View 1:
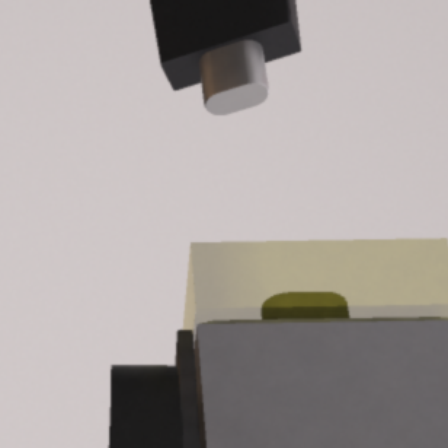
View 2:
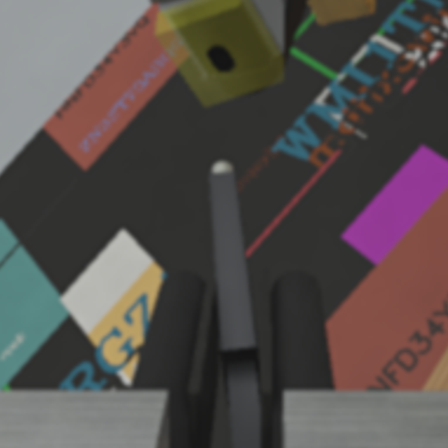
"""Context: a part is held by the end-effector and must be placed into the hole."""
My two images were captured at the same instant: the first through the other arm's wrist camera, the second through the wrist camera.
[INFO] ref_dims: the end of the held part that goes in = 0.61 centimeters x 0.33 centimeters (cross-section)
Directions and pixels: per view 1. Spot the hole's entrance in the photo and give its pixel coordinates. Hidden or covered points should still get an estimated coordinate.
(303, 307)
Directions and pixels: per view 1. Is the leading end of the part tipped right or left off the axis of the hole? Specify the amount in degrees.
1° right
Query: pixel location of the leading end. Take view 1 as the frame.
(236, 99)
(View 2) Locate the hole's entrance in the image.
(221, 59)
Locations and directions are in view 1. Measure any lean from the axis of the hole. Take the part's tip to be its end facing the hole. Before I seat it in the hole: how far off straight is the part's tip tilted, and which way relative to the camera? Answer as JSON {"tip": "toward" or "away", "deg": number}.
{"tip": "away", "deg": 6}
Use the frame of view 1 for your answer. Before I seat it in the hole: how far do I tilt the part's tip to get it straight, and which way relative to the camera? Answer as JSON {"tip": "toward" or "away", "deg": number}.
{"tip": "toward", "deg": 6}
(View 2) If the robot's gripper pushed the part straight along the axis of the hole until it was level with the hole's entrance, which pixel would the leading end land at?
(226, 72)
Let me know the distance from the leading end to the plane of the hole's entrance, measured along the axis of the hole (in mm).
24
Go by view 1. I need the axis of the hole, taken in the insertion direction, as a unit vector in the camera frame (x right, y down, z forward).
[0.00, 0.82, -0.58]
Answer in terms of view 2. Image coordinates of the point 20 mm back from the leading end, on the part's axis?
(232, 271)
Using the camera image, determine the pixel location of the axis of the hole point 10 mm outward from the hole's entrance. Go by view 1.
(290, 213)
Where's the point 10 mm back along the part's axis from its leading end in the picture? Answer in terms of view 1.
(225, 19)
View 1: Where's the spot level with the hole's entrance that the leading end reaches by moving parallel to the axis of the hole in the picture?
(261, 312)
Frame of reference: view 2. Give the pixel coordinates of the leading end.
(222, 173)
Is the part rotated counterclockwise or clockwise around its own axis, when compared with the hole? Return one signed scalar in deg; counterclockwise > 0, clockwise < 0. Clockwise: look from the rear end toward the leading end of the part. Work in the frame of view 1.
-22
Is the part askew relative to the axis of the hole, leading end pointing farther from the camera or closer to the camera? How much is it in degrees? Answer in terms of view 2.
1° farther
